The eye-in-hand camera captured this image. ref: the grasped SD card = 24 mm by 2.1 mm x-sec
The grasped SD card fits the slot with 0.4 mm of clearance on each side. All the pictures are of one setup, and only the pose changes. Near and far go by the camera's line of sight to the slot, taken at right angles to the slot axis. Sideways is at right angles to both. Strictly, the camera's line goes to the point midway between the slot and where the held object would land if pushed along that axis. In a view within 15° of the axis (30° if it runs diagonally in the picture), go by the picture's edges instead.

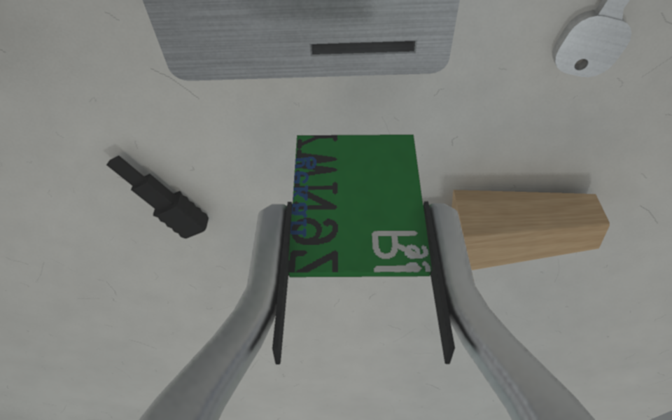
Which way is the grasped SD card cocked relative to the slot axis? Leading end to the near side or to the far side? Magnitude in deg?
0°
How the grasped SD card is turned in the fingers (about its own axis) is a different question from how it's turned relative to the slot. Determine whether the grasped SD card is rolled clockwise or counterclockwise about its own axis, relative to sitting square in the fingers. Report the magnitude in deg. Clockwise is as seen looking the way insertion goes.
0°
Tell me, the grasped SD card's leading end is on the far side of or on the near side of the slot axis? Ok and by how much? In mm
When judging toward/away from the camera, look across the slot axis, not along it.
far side, 0.9 mm
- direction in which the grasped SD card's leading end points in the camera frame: [0.00, -0.80, 0.60]

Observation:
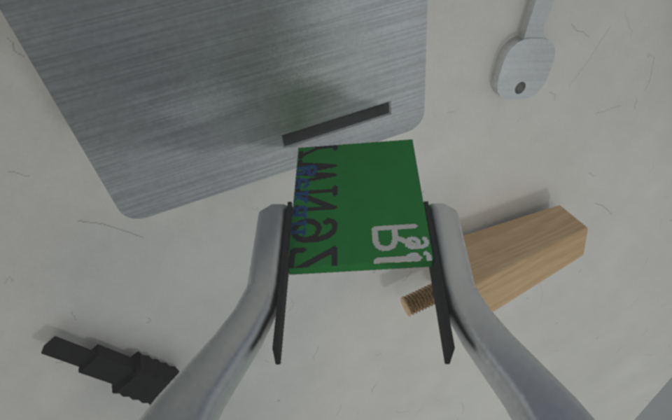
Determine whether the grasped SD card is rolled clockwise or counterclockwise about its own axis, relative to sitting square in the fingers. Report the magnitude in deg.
counterclockwise, 5°
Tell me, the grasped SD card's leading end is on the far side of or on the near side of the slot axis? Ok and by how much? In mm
far side, 2.4 mm
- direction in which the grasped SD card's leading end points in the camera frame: [0.00, -0.71, 0.71]

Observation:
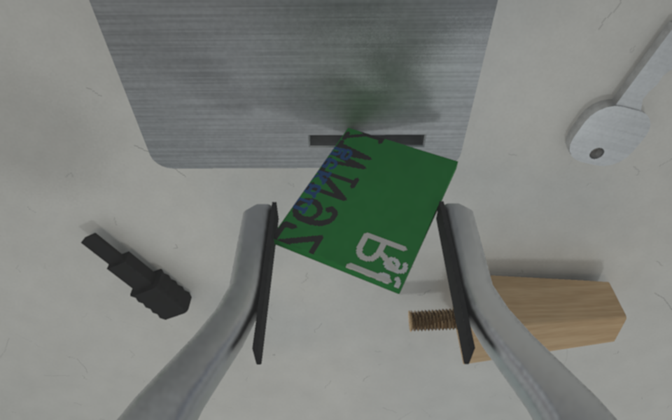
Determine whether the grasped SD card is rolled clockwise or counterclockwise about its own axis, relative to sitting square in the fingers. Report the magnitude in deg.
0°
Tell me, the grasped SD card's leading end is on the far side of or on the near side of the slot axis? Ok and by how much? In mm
near side, 2.0 mm
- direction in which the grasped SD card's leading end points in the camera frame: [0.43, -0.69, 0.58]

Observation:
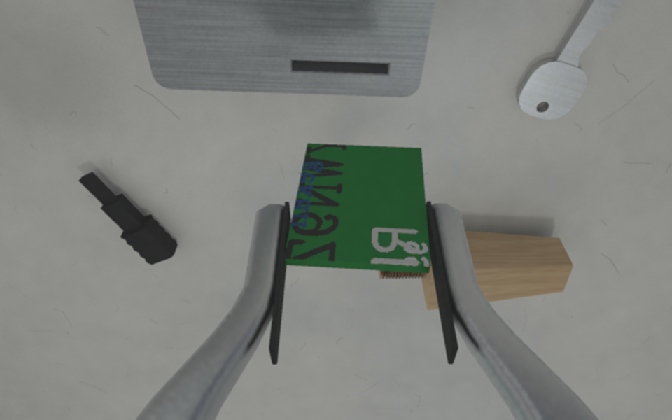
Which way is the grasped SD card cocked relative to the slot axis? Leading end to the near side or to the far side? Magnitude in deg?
far side, 2°
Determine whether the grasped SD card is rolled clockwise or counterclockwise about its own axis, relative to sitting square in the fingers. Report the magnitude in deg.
0°
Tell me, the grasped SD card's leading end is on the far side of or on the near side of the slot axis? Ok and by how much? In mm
far side, 1.4 mm
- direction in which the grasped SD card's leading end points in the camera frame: [0.08, -0.68, 0.73]

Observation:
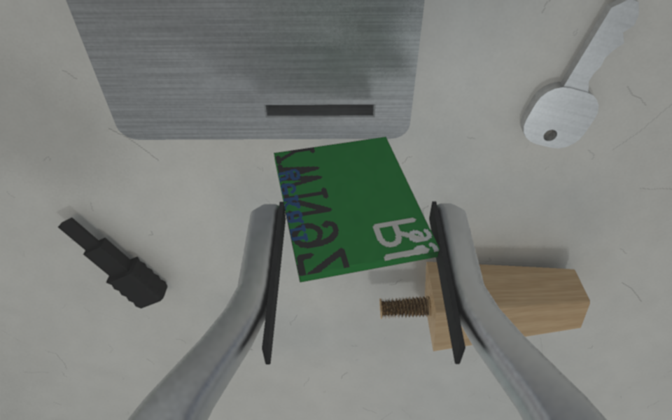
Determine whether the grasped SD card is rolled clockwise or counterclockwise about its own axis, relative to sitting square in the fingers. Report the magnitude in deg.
0°
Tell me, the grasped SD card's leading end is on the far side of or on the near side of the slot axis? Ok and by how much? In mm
near side, 0.5 mm
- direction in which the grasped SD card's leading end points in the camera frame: [-0.22, -0.69, 0.69]

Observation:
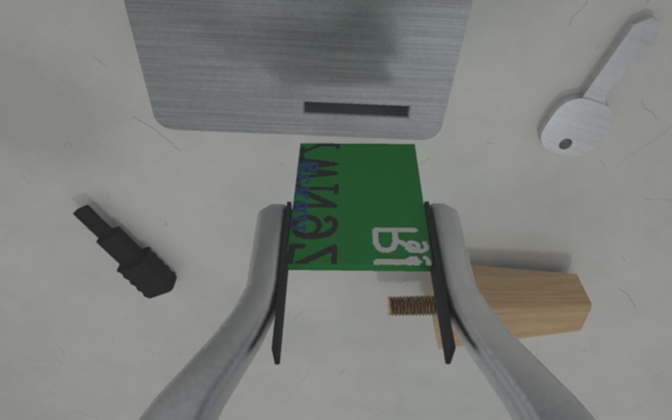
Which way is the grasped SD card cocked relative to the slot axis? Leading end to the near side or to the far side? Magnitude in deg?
0°
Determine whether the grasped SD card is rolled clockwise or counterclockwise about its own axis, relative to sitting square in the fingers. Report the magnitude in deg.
0°
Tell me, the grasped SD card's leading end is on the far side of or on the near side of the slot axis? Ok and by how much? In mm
near side, 1.9 mm
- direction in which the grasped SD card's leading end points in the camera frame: [0.02, -0.71, 0.71]

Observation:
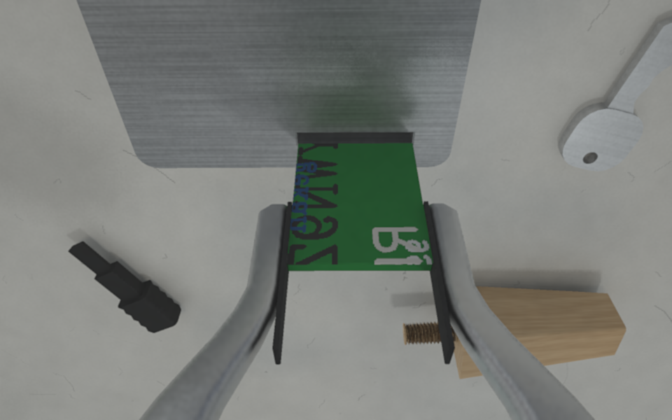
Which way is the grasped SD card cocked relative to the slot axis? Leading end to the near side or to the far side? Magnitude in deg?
0°
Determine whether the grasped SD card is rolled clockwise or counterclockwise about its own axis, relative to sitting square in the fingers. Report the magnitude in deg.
0°
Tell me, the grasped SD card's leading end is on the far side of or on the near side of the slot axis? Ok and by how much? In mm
0.0 mm
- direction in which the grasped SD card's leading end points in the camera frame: [0.00, -0.71, 0.71]

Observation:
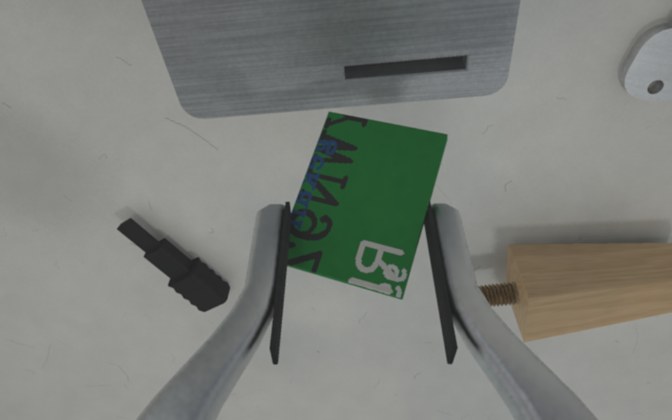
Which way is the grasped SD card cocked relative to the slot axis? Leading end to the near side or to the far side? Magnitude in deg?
near side, 24°
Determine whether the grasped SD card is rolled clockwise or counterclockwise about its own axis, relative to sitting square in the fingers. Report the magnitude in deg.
counterclockwise, 10°
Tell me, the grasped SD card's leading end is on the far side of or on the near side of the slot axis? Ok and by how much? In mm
far side, 4.8 mm
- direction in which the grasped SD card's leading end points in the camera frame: [0.31, -0.90, 0.29]
